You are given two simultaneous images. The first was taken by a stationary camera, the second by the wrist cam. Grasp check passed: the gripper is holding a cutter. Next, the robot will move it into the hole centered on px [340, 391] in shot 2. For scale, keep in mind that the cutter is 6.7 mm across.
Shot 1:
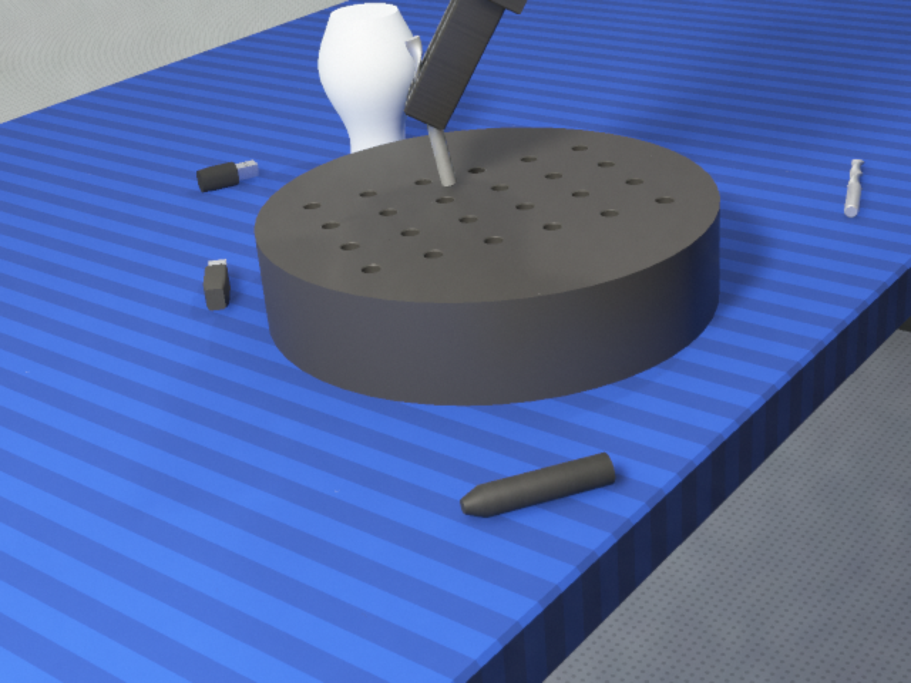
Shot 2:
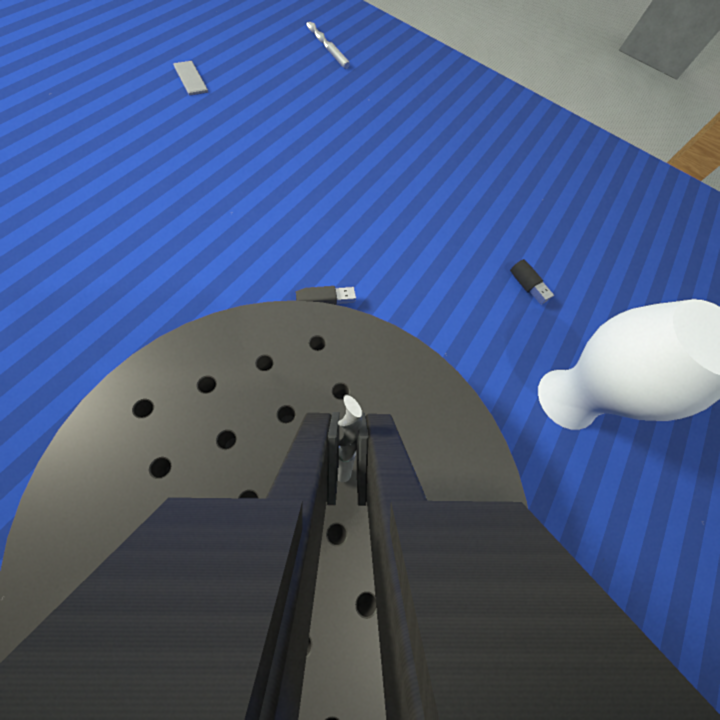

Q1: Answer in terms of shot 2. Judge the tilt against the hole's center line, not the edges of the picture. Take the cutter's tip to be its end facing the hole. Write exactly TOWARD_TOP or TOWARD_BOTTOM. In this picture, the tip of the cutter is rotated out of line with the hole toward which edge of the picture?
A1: TOWARD_BOTTOM
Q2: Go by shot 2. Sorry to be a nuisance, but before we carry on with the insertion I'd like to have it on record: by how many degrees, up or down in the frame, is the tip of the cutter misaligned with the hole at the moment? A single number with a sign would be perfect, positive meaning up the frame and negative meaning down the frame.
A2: -9°
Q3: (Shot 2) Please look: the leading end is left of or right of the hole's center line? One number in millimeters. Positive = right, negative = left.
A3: +1.2
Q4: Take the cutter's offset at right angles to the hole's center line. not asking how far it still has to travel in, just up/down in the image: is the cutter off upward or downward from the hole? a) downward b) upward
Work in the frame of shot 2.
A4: a
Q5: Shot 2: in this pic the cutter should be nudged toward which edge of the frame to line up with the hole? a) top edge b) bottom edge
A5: a
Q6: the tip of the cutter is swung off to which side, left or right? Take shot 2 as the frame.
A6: right
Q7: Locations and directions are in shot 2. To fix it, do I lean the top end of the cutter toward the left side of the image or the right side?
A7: Right side
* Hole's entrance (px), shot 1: (368,193)
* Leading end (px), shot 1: (449,184)
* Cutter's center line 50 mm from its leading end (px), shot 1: (422,77)
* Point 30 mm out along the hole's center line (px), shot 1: (361,128)
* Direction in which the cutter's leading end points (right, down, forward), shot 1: [0.23, 0.84, 0.49]
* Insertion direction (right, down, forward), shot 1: [0.08, 0.89, 0.45]
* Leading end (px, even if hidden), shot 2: (342,474)
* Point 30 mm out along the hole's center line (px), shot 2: (348,366)
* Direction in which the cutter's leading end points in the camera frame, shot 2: [-0.07, 0.52, 0.85]
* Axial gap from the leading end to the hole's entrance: 2.0 mm
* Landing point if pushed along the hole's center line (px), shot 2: (342,474)
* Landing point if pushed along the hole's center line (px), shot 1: (450,188)
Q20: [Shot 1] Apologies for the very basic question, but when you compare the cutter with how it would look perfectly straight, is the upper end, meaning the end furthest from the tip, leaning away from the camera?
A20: No
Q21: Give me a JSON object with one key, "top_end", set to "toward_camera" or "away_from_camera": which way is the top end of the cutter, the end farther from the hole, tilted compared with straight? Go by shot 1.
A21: {"top_end": "toward_camera"}
